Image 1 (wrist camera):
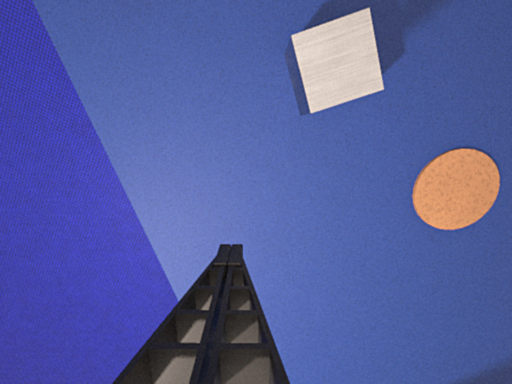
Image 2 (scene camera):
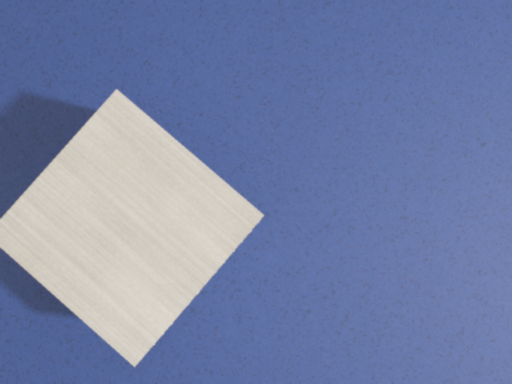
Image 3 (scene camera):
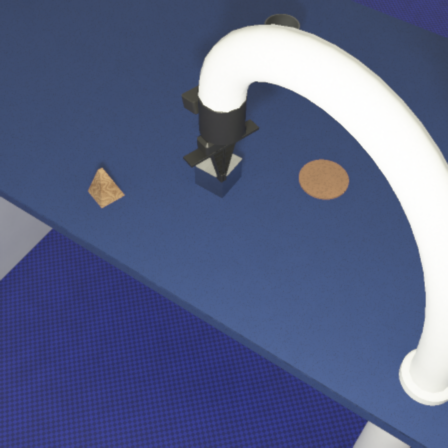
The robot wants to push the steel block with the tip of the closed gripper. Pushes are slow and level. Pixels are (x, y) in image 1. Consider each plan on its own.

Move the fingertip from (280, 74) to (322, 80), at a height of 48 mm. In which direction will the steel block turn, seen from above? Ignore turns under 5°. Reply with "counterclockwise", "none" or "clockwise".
counterclockwise

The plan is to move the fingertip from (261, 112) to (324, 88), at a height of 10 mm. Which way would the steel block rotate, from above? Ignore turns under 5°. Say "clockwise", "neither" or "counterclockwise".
counterclockwise

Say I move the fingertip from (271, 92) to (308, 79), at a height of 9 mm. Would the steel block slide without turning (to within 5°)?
Yes.

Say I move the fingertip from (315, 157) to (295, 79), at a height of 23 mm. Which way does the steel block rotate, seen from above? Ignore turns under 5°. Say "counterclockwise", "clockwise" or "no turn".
clockwise

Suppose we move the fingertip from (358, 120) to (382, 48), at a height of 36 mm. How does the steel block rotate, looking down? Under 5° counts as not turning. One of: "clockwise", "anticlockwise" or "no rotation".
anticlockwise
